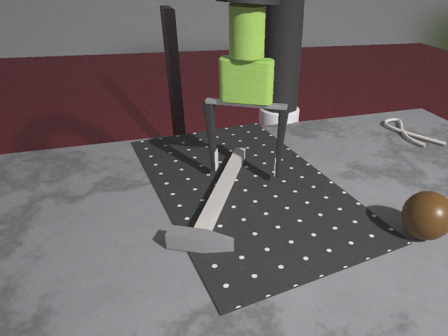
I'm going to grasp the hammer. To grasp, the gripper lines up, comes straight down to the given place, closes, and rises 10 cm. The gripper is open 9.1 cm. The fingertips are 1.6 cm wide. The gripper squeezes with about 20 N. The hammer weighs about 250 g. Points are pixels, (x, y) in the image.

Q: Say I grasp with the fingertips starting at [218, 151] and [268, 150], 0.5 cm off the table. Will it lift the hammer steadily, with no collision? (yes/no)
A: no
